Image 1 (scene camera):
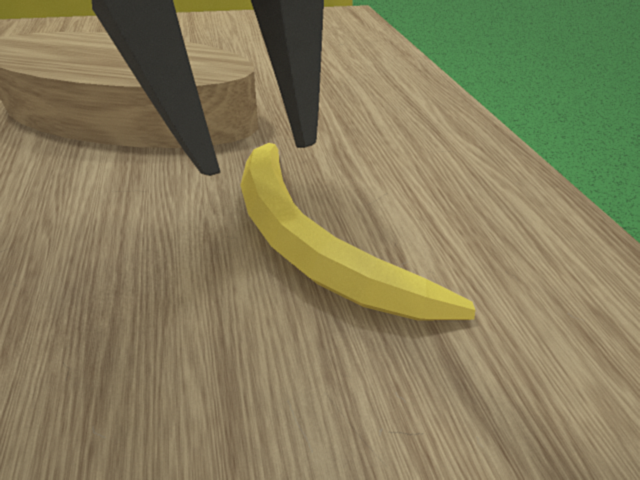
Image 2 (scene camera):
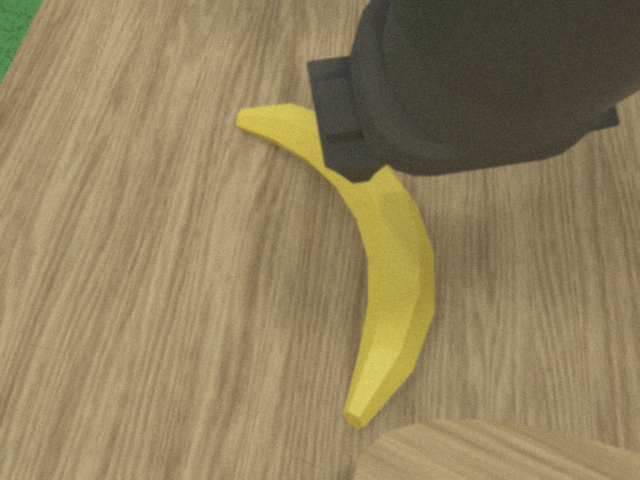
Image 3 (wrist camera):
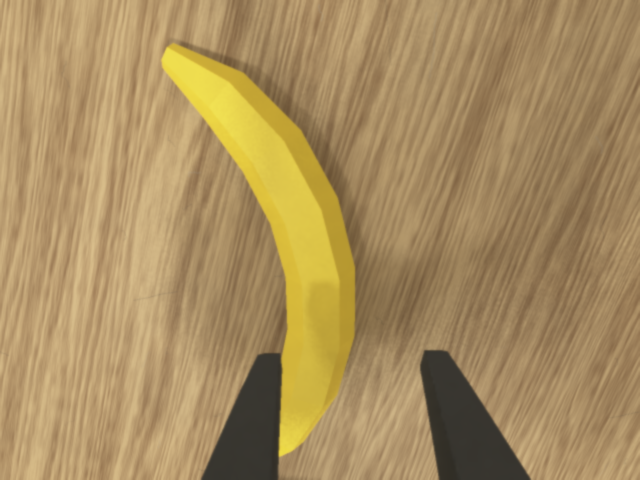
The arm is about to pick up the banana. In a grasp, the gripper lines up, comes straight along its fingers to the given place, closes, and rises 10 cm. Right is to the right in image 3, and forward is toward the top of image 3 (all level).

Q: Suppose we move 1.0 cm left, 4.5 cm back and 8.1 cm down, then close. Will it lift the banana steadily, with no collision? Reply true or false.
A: false
